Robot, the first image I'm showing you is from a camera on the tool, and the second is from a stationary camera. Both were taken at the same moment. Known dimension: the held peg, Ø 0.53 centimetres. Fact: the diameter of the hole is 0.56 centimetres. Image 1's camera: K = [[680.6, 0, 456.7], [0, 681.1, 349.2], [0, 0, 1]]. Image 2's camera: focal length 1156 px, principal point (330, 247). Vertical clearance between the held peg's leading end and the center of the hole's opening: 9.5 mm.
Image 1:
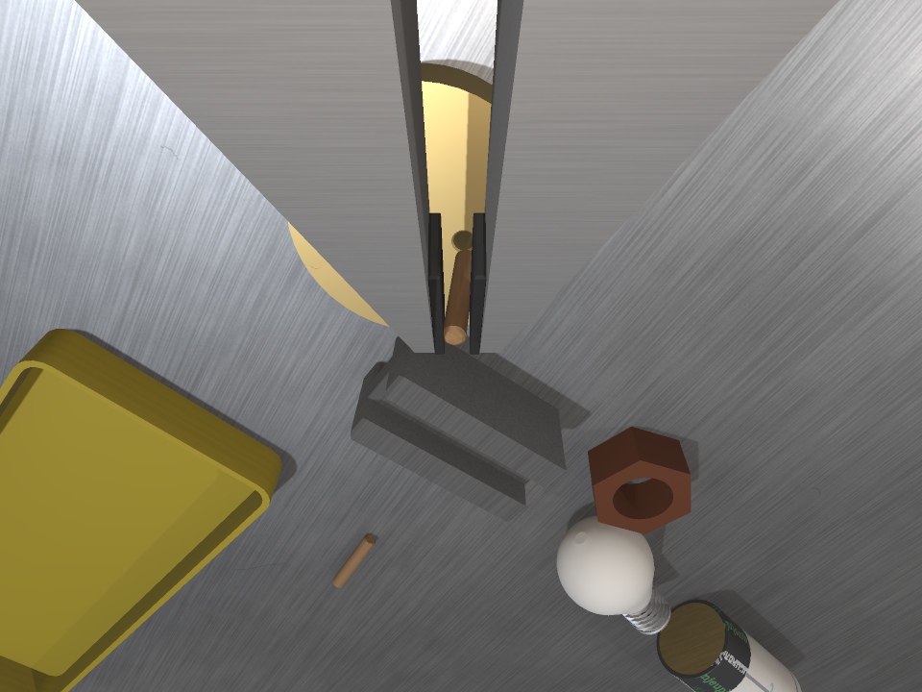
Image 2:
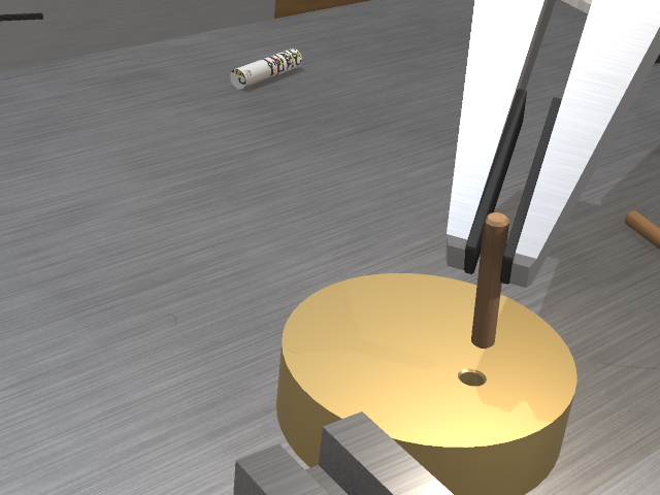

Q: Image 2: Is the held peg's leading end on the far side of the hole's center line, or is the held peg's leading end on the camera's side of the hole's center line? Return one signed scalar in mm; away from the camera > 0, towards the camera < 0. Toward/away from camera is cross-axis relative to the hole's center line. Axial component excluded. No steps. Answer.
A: 0.3
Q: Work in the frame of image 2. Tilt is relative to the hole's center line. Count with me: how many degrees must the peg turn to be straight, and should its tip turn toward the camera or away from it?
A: 4 degrees, toward the camera.
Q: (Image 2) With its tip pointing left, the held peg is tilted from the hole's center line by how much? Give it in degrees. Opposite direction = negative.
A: -3
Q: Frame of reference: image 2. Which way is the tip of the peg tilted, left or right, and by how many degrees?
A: Right, 3 degrees
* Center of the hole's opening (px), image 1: (463, 241)
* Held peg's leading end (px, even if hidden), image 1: (465, 257)
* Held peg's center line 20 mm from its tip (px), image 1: (458, 302)
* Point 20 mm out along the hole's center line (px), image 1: (461, 278)
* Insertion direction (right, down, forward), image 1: [0.04, -0.57, 0.82]
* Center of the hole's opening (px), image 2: (472, 377)
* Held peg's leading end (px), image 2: (482, 343)
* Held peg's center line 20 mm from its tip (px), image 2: (491, 268)
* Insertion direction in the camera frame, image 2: [-0.09, 0.86, 0.50]
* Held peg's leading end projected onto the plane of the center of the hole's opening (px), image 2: (475, 377)
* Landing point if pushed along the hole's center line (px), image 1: (466, 240)
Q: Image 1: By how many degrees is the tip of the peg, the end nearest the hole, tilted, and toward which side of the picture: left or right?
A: 3° to the right
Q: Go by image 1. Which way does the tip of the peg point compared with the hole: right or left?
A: Right
